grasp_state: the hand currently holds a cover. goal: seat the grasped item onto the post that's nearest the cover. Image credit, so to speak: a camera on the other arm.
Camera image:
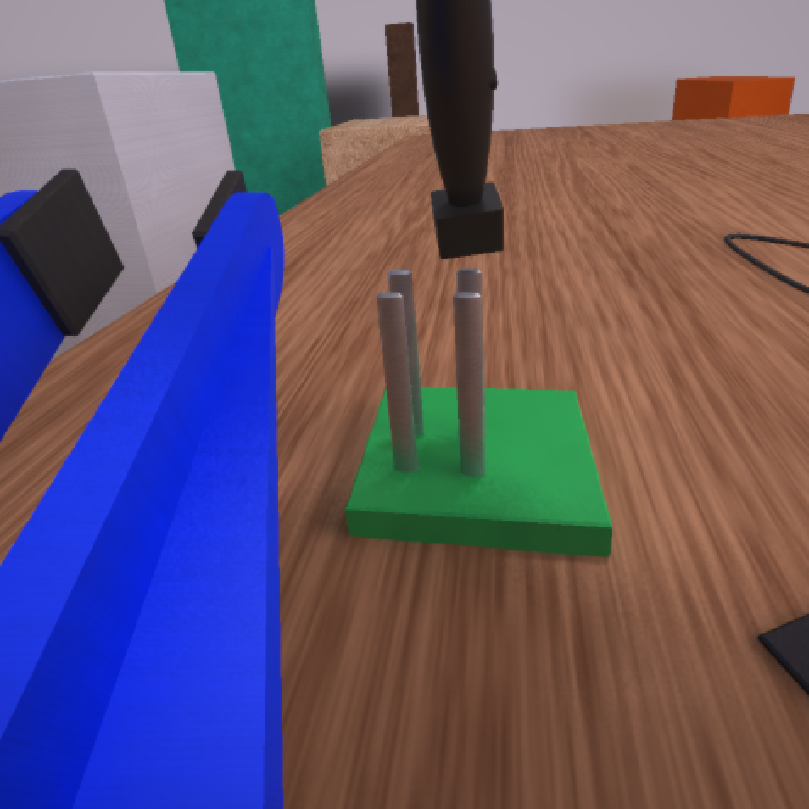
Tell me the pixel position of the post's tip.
[469, 269]
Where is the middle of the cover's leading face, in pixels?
[468, 241]
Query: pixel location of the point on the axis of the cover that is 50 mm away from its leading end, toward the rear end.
[455, 37]
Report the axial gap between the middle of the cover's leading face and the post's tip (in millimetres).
7.9 mm
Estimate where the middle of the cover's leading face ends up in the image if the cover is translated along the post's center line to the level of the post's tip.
[469, 269]
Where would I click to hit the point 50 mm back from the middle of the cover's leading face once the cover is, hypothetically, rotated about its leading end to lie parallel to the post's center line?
[461, 27]
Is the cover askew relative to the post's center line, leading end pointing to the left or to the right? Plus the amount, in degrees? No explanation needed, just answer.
right, 1°
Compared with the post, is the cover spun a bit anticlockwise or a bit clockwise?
anticlockwise
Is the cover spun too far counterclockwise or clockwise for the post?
Counterclockwise
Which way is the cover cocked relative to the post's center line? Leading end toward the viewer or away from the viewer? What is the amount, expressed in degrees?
away, 20°
